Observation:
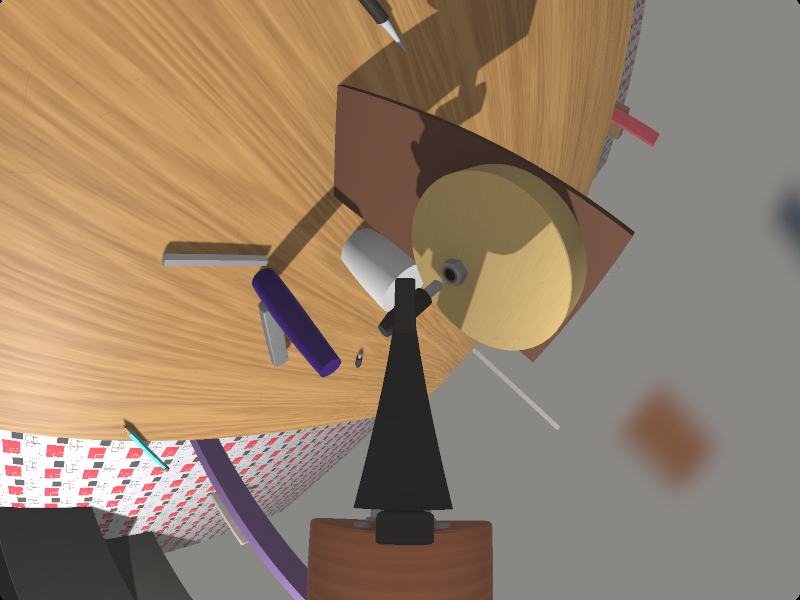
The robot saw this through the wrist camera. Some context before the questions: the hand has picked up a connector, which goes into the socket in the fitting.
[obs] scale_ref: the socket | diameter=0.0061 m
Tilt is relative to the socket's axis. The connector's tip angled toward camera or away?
toward
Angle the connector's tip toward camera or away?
away
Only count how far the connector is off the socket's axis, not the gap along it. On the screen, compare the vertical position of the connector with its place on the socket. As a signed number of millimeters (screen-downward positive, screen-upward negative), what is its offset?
+1 mm
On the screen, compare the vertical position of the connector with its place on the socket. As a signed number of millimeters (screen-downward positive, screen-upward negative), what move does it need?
-1 mm
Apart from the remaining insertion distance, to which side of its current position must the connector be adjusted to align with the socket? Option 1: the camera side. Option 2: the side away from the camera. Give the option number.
1
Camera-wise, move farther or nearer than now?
Nearer
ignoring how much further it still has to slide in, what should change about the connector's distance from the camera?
make it closer
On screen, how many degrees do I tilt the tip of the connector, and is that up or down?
7°, down
